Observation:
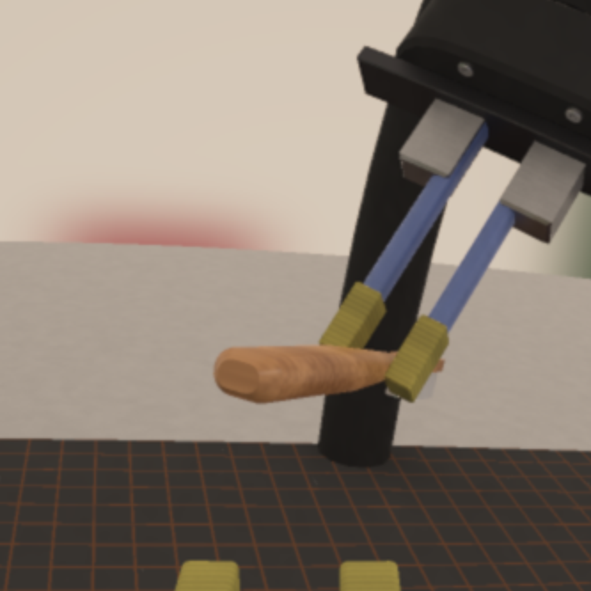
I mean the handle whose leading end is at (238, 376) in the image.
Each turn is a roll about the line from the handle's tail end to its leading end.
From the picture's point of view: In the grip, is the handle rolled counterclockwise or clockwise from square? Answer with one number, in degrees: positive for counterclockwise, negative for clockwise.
12.3
